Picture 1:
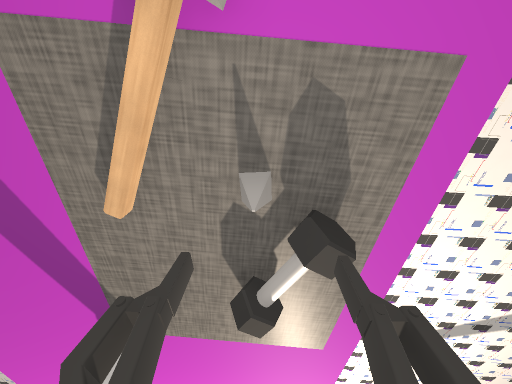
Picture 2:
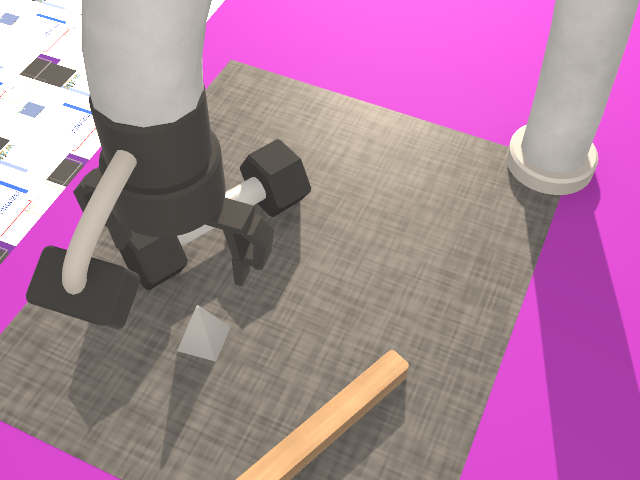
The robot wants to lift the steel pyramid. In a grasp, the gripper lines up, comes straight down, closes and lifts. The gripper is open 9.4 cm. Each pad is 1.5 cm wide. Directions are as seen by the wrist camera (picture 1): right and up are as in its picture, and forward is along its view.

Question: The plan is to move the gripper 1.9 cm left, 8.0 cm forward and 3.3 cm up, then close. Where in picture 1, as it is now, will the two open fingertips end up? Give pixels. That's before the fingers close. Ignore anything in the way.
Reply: [199, 203] and [285, 204]

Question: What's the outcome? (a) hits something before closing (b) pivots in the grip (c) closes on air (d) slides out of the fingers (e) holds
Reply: e

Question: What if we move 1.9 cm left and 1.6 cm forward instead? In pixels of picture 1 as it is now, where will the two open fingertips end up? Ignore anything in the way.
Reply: [173, 252] and [299, 255]
